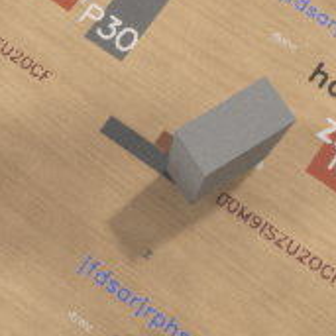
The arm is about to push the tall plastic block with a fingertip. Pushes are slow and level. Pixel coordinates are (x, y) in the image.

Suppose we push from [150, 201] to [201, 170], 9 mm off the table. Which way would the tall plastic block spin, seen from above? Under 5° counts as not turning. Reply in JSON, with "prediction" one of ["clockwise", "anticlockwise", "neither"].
{"prediction": "neither"}
